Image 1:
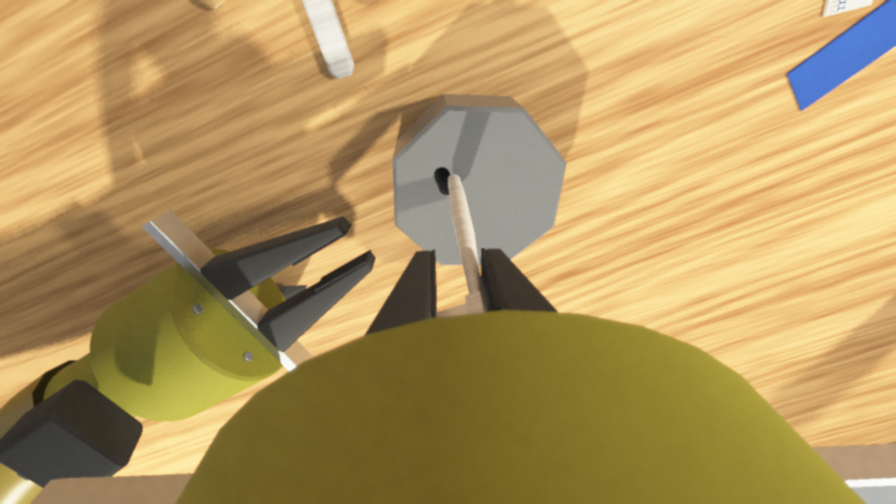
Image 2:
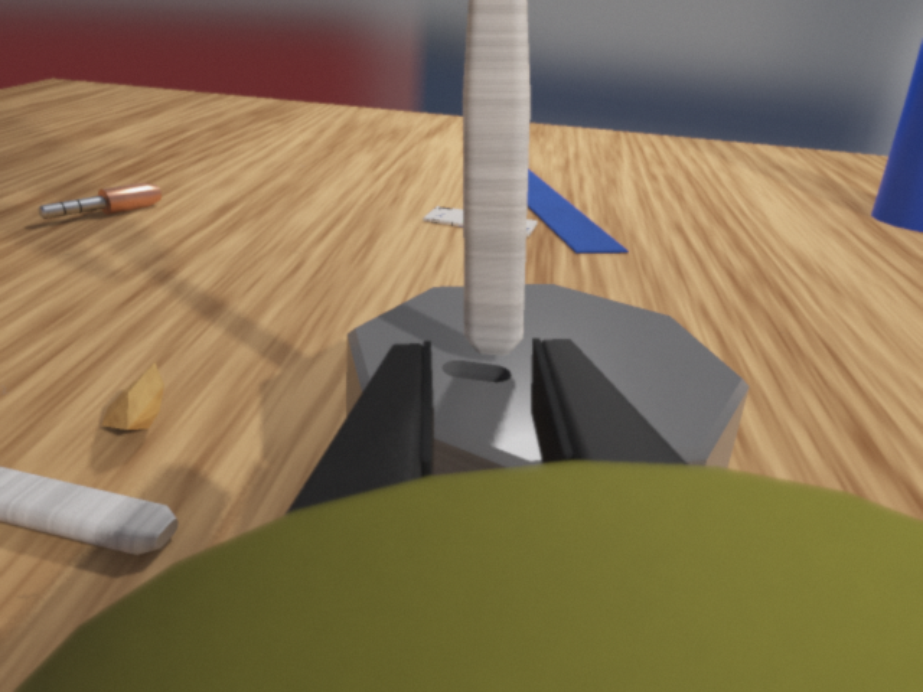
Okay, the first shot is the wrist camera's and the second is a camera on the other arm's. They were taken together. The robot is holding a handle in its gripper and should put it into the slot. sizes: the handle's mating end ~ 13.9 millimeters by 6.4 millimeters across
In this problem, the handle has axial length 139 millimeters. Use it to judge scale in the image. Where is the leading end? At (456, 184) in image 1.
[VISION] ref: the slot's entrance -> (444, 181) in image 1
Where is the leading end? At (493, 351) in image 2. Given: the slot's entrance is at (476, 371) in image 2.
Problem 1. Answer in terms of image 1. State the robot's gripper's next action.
Tilt the handle's rear end 5° away from the camera, pivoting on its leading end. Move the handle 5.7 mm left and 1.9 mm toward the camera. Then push it straight in.

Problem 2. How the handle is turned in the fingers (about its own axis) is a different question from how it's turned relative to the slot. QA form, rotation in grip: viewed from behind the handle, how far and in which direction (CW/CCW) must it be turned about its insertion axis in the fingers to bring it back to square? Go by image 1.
19° CW

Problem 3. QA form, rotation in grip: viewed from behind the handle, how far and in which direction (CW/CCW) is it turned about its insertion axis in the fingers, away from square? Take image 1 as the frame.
19° CCW

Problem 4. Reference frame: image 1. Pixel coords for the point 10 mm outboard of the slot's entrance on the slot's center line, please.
(445, 188)

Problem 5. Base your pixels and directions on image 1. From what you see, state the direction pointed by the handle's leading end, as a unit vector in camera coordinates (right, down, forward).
[-0.03, -0.44, 0.90]

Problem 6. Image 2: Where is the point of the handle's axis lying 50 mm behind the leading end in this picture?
(495, 134)

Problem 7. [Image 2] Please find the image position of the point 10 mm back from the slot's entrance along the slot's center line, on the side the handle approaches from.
(480, 332)

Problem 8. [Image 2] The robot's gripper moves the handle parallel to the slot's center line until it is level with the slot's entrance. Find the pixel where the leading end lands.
(491, 362)

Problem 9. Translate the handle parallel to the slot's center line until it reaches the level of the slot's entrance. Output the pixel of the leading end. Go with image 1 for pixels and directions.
(455, 182)

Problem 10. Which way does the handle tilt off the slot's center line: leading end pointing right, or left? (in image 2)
Right

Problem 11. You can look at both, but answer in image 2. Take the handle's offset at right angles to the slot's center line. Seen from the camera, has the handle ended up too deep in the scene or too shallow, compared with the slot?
Too deep
